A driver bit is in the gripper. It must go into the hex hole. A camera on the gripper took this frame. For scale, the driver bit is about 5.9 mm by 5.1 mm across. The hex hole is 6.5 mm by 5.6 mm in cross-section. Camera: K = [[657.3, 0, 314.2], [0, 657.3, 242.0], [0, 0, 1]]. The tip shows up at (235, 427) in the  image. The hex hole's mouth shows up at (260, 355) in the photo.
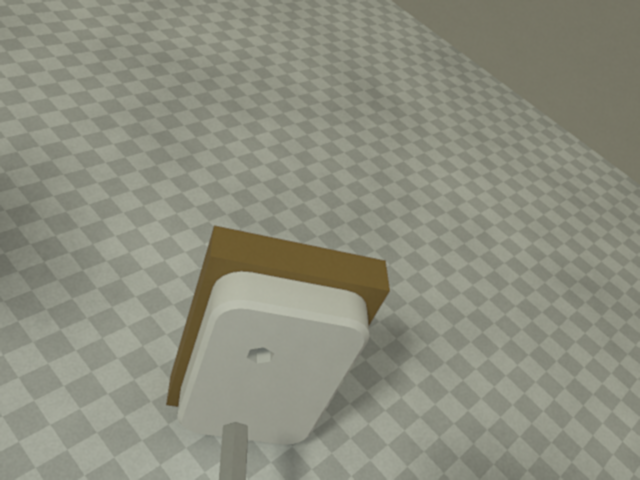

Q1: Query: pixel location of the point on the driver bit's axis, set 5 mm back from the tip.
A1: (234, 450)

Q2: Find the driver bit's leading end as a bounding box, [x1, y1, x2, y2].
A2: [223, 421, 248, 434]

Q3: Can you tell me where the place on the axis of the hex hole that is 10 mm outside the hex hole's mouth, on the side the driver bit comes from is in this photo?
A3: (258, 393)

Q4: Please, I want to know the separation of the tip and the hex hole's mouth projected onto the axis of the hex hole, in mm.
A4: 17.6 mm

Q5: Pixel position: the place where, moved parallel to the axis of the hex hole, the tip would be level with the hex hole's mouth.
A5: (240, 357)

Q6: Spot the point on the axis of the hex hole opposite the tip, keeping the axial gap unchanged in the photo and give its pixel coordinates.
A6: (257, 425)

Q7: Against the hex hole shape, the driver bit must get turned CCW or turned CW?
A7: CW

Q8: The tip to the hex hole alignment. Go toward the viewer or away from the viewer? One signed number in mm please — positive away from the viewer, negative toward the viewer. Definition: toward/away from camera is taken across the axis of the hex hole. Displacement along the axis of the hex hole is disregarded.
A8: -1.1
